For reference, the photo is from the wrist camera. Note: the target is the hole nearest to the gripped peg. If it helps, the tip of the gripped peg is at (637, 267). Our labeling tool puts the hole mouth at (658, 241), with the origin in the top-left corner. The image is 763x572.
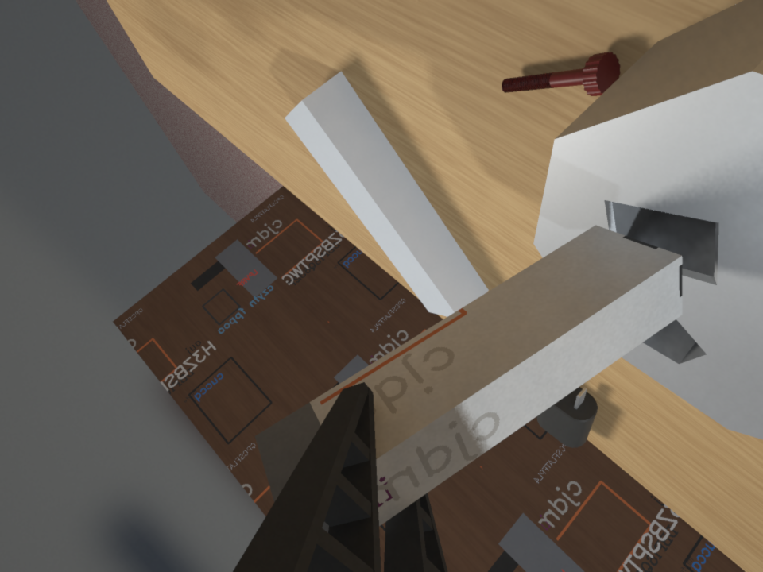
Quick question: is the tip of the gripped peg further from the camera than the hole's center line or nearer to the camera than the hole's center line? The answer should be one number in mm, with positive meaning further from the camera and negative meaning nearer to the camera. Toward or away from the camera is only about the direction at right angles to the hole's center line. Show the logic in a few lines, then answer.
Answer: Leading end at (637, 267), hole at (658, 241)
Gap along the axis ≈ 8.0 mm
Pushed straight in, it lands at (659, 241)
Its miss has a component of 0.3 px nearer to the camera
Scale that way ≈ 3.49 px/mm
Offset = 0.3 / 3.49 = 0.1 mm
Answer: -0.1
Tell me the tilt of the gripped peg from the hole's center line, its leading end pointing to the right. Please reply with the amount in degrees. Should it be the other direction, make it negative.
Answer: 13
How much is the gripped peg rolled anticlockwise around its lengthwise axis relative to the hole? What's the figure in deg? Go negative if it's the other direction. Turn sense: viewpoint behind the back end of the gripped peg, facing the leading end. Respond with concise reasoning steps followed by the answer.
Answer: Across its leading end, its midline runs from (598, 252) to (682, 286)
Matched to the hole, that would run from (598, 249) to (682, 289)
So it's rolled about 4° anticlockwise
Answer: 4
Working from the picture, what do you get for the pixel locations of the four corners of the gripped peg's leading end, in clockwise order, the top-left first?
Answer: (595, 225), (682, 255), (682, 314), (601, 277)
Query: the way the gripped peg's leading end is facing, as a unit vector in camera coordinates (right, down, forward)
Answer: [0.85, -0.50, 0.19]
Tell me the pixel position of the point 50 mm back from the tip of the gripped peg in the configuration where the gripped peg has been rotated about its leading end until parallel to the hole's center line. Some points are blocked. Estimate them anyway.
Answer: (466, 464)
